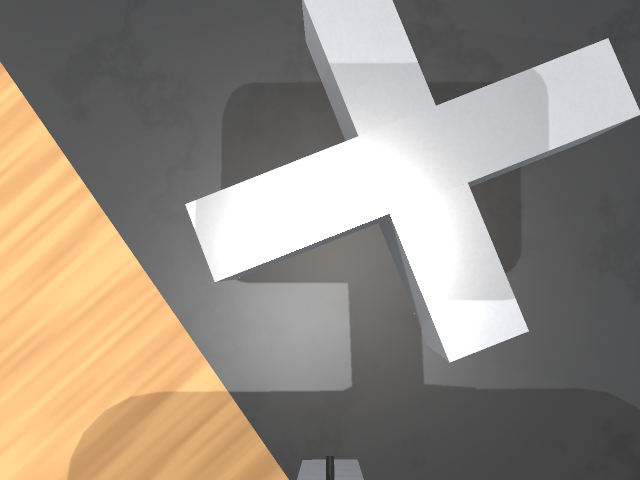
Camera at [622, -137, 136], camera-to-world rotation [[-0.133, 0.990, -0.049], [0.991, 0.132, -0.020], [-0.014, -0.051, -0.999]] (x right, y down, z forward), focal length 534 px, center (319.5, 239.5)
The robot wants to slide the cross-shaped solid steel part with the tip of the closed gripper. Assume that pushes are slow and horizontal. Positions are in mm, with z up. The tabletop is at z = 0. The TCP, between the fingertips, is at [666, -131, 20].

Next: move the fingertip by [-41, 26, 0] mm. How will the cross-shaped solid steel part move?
It slides, and turns counterclockwise by about 20° (seen from above).

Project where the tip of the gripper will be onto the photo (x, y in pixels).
[473, 303]

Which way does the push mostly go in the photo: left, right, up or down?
up

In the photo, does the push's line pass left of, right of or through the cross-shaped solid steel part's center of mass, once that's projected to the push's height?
Right of it
